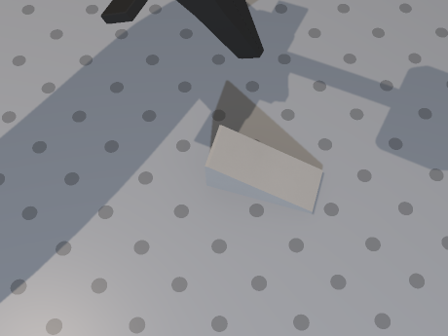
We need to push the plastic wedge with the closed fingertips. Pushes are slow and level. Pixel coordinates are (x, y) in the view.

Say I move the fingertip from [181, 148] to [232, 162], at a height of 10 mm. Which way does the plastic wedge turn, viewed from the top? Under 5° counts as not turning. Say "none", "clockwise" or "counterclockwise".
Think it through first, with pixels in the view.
In the view, it goes mostly right.
The center of mass is at [251, 168].
The push's line passes through the center of mass.
Pushing right, through the center of mass, slides it with almost no turn.
Answer: none
